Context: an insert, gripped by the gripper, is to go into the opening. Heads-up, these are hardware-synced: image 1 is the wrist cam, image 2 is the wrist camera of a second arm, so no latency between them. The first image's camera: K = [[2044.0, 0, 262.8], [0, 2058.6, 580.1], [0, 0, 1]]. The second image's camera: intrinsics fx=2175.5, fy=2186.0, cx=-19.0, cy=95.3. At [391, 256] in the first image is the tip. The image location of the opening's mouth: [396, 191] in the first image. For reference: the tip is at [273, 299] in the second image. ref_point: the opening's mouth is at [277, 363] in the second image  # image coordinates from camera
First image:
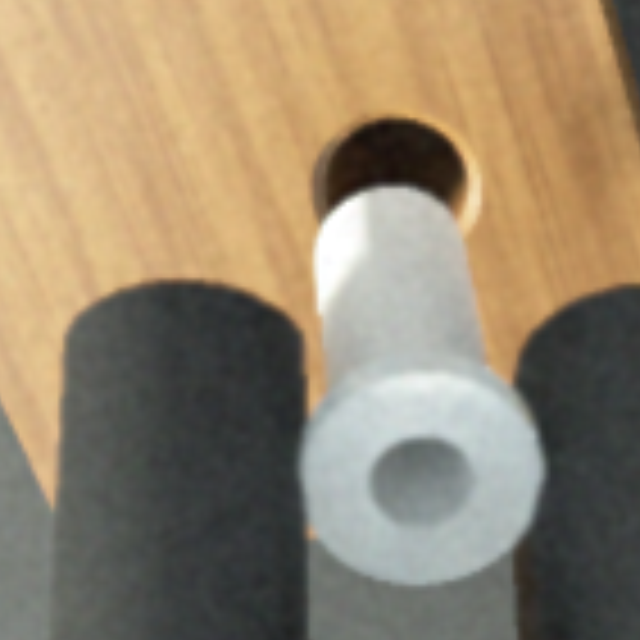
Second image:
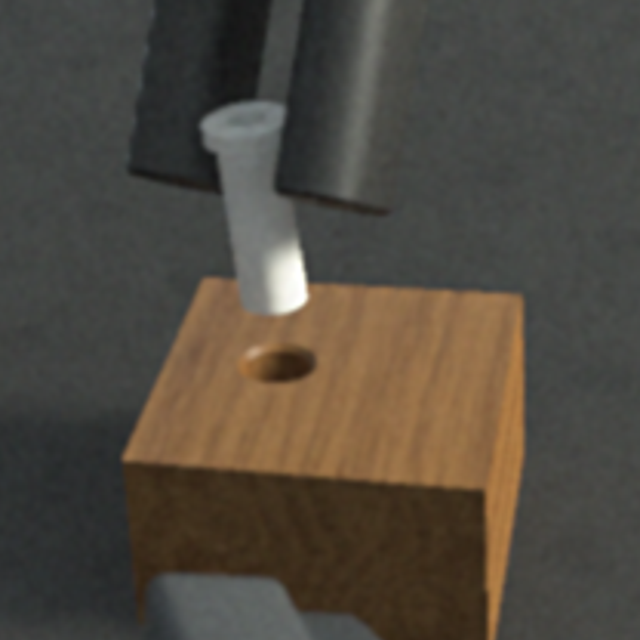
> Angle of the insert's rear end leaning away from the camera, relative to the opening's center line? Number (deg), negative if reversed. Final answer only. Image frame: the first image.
0
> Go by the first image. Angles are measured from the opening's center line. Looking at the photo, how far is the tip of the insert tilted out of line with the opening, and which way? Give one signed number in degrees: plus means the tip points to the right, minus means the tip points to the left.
-5°
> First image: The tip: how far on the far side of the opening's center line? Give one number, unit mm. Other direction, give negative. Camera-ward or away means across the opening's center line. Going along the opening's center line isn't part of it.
0
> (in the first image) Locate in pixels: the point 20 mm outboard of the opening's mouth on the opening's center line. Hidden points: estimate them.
[381, 364]
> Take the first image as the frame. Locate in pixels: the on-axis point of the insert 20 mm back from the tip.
[417, 455]
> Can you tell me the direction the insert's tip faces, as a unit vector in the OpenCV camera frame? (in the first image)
[0.00, -0.55, 0.84]
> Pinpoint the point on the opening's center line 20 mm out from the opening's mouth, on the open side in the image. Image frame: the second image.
[268, 208]
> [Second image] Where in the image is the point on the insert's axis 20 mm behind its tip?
[249, 138]
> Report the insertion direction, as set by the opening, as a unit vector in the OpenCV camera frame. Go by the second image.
[0.11, 0.91, 0.39]
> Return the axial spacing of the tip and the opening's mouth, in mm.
8 mm
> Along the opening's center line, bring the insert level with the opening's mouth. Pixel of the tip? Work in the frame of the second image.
[277, 363]
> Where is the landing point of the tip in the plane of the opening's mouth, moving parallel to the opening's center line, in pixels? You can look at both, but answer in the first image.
[396, 191]
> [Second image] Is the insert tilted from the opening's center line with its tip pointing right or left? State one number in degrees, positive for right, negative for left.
+4
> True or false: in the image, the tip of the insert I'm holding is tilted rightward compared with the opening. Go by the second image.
True
